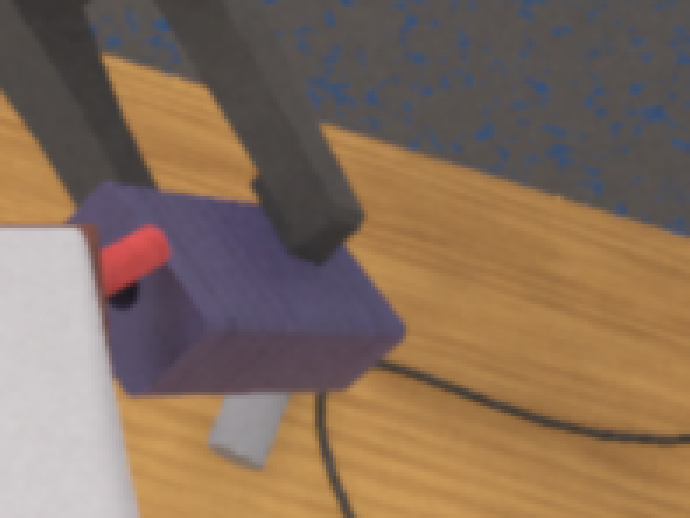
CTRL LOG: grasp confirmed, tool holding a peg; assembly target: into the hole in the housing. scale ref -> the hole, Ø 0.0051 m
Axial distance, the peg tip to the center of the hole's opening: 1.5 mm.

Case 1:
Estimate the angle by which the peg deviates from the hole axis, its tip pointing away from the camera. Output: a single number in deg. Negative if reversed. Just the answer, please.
-10
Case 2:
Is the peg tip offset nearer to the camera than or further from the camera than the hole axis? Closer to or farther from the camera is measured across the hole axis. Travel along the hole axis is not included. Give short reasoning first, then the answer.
Tip at (153, 245), hole at (119, 290)
Gap along the axis ≈ 1.5 mm
Pushed straight in, it lands at (160, 246)
Its miss has a component of 37.6 px nearer to the camera
Scale that way ≈ 6.93 px/mm
Offset = 37.6 / 6.93 = 5.4 mm
So: nearer
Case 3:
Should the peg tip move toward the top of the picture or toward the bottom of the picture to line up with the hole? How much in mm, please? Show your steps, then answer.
Tip at (153, 245), hole at (119, 290)
Gap along the axis ≈ 1.5 mm
Pushed straight in, it lands at (160, 246)
Its miss has a component of 47.0 px toward the top of the picture
Scale that way ≈ 8.36 px/mm
Offset = 47.0 / 8.36 = 5.6 mm
So: down, 5.6 mm
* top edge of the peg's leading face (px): (149, 226)
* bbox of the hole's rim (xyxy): [102, 269, 137, 311]
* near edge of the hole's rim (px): (137, 291)
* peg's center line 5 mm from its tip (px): (125, 261)
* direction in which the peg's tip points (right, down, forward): [0.71, -0.41, 0.58]
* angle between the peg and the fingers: 45 degrees
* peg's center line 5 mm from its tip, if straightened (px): (129, 243)
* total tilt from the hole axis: 27 degrees
